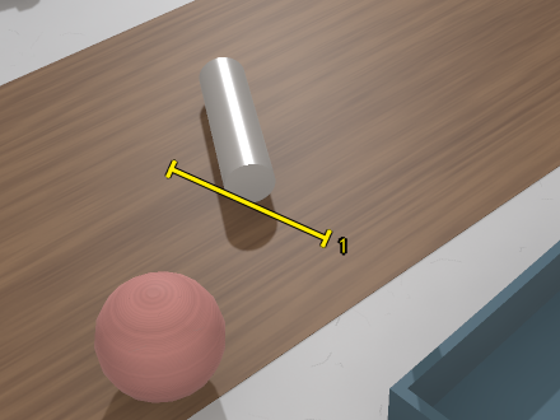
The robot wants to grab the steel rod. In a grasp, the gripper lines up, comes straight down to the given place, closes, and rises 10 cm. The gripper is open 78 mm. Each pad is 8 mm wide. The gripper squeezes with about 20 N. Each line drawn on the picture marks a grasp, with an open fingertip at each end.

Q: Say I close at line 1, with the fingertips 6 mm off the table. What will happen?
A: A finger catches its edge, and pushes it aside.
